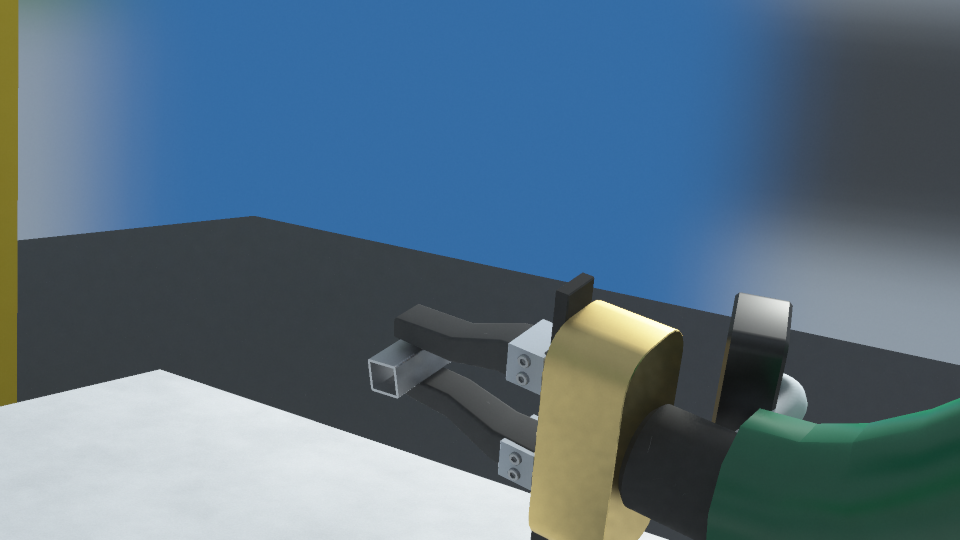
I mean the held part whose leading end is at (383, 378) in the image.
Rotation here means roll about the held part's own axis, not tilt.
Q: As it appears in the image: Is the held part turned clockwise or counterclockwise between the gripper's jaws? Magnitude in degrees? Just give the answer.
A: 9 degrees counterclockwise

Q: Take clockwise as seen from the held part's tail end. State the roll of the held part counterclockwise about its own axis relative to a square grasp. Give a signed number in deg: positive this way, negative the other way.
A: -9

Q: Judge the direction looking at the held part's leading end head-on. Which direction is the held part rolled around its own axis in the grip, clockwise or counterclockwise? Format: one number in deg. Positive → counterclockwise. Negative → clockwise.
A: +9
